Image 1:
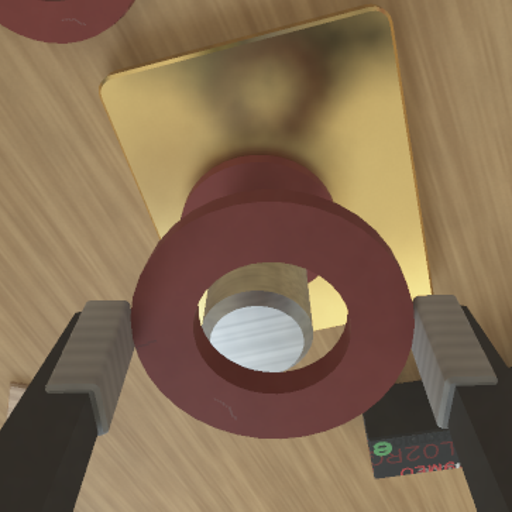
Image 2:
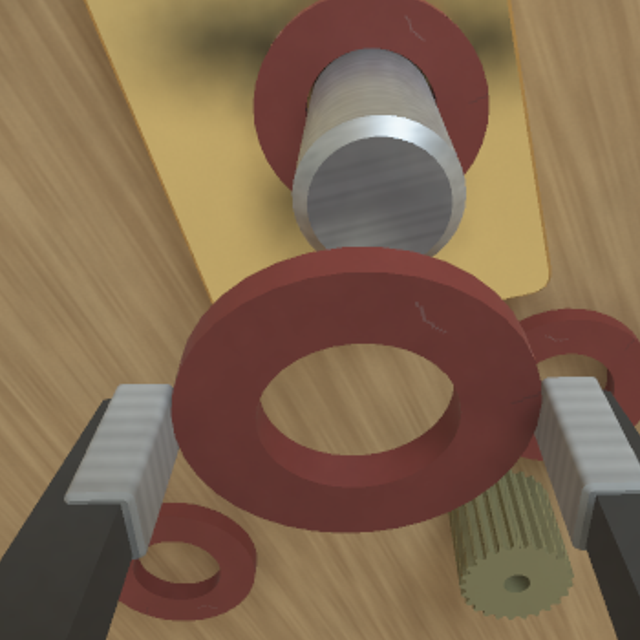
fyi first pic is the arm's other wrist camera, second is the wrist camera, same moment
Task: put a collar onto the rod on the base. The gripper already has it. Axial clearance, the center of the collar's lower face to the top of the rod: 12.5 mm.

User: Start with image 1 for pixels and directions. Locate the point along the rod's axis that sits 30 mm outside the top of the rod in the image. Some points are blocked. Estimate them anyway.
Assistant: (253, 499)
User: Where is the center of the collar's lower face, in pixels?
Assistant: (272, 312)
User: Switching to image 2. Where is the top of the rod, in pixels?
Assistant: (379, 205)
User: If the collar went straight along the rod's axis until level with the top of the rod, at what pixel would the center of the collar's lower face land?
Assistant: (356, 329)
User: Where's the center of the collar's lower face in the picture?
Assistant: (357, 390)
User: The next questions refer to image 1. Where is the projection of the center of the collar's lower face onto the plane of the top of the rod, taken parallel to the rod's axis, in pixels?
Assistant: (272, 264)
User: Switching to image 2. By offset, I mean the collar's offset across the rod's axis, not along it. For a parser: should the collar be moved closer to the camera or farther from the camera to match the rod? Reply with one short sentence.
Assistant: It should be moved closer to the camera.
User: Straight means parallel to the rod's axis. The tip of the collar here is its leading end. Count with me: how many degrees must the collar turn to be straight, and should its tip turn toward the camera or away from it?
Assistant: 6 degrees, away from the camera.
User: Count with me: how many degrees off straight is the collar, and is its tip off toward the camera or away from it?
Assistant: 6 degrees, toward the camera.
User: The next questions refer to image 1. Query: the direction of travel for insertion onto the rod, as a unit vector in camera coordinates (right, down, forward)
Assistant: [-0.02, -0.44, 0.90]
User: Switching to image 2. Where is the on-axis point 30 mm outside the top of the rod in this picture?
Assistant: (393, 355)
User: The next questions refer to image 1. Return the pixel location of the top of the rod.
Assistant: (257, 342)
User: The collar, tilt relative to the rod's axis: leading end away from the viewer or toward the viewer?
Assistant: away
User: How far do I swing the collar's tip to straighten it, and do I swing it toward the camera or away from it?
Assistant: 6°, toward the camera
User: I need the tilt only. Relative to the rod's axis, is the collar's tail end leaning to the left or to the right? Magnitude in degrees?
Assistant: left, 2°
